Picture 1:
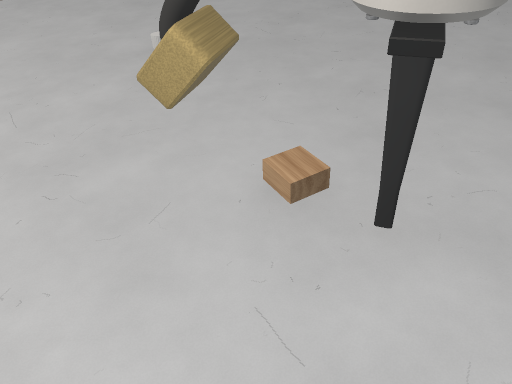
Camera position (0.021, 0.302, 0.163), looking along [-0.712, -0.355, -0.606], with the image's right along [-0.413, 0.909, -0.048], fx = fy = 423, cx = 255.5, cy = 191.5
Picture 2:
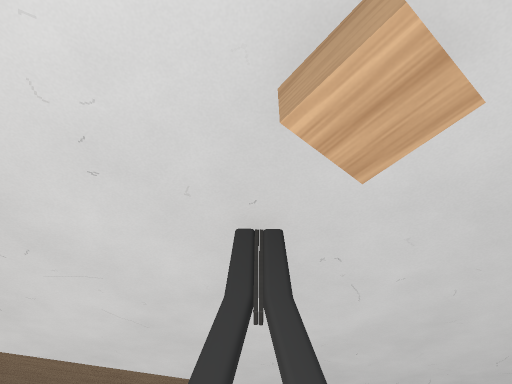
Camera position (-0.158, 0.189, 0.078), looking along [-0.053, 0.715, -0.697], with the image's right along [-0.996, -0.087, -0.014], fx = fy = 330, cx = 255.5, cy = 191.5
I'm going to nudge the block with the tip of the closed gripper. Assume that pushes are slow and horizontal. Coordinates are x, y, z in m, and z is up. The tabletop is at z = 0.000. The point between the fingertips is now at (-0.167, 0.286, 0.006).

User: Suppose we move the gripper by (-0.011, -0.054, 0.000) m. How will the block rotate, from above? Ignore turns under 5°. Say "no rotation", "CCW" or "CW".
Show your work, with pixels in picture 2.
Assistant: The push goes from (259, 236) to (321, 110).
In picture 2, it goes mostly up.
The center of mass is at (371, 94).
The push's line passes left of the center of mass.
Pushing up, left of the center of mass, turns it clockwise.
Answer: CW

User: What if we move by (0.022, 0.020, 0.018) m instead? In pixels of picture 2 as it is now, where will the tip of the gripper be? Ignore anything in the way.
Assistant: (193, 307)

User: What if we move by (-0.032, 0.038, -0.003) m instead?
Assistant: (321, 285)

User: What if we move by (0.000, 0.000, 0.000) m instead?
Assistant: (260, 237)

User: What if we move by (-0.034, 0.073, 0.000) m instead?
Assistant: (309, 323)

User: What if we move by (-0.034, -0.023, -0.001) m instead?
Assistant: (372, 199)
